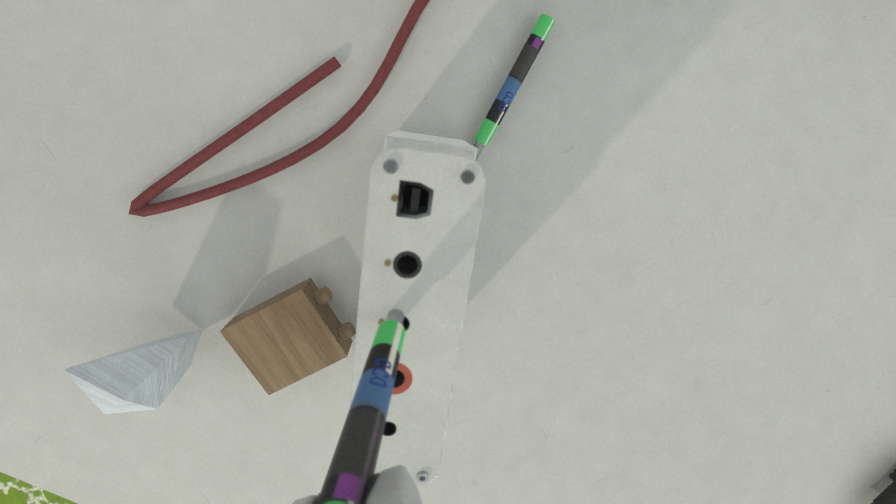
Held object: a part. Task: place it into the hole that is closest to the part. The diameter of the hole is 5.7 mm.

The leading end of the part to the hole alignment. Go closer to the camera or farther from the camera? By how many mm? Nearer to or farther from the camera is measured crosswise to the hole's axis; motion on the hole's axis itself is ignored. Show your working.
Tip at (395, 316), hole at (400, 324)
Gap along the axis ≈ 0.3 mm
Pushed straight in, it lands at (396, 315)
Its miss has a component of 7.8 px closer to the camera
Scale that way ≈ 3.03 px/mm
Offset = 7.8 / 3.03 = 2.6 mm
So: Farther, 2.6 mm

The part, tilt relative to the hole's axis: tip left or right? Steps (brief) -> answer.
Tip at (395, 316)
50 mm back along its center line: (358, 448)
If it were straight, that would be at (375, 437)
The difference has a component of 15.4 px left
At about 5.47 px/mm, that's 15.4 / 5.47 = 2.8 mm
Its back end leans asin(2.8 / 50) = 3° that way, so its tip points right
So: Right

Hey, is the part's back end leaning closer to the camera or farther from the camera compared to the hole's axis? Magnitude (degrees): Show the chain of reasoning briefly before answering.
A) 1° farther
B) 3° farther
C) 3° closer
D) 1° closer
If it were straight, the part would be seen about 27° from end-on
It's seen about 30° from end-on
Its back end leans 30 - 27 = 3° farther from the camera, so its tip points closer to the camera
So: B

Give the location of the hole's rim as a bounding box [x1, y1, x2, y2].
[390, 315, 409, 332]

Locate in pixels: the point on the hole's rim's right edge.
(409, 325)

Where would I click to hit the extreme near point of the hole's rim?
(401, 315)

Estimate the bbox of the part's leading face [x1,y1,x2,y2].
[387, 308, 404, 323]

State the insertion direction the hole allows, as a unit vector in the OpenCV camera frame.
[-0.05, -0.28, 0.96]

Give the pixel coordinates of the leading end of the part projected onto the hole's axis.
(400, 324)
